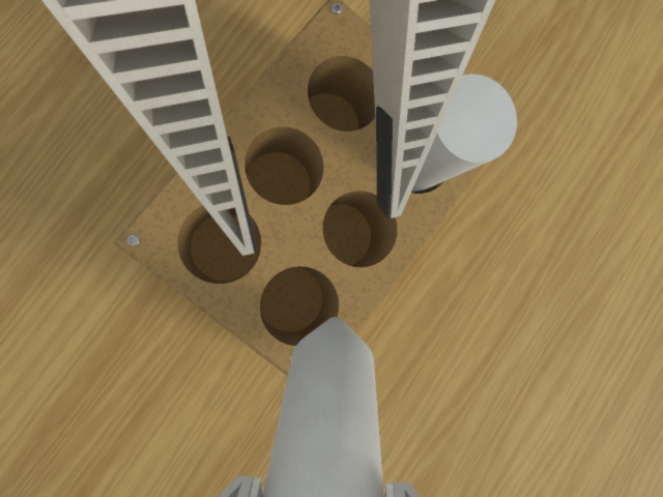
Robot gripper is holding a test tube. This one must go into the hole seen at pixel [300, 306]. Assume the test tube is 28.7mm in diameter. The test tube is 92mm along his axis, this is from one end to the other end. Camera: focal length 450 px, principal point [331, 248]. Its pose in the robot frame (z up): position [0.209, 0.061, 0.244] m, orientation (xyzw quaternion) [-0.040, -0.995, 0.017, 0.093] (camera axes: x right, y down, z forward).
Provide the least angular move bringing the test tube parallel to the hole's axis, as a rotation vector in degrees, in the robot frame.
[24, -14, 0]
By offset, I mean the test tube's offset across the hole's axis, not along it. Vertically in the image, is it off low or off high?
Low
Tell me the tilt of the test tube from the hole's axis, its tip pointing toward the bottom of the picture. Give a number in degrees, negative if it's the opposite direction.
-24
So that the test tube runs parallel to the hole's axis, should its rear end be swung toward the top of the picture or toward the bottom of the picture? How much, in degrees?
up, 24 degrees
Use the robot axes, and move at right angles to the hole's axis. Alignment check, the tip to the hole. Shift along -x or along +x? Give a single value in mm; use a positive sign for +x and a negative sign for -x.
12.8
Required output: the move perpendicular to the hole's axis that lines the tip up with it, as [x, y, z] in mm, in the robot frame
[12.8, -8.3, 0.0]
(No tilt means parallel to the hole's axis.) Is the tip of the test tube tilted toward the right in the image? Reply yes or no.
yes
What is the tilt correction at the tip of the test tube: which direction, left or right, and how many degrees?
Left, 12°
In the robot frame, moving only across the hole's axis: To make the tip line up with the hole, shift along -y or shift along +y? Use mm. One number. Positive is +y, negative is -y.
-8.3
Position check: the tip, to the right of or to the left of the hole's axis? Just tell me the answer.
right
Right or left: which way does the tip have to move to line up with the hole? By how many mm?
left, 13.5 mm
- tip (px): [335, 324]
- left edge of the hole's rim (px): [259, 306]
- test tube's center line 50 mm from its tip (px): [329, 414]
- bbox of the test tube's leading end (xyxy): [326, 317, 344, 332]
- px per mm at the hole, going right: 2.5
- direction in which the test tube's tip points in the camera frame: [0.04, -0.38, 0.93]
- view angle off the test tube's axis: 32 degrees
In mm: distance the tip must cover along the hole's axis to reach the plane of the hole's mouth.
Hard to tell when looking along the axis: roughly 0 to 19 mm. A look from the side would help.
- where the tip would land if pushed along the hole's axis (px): [332, 323]
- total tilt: 28 degrees
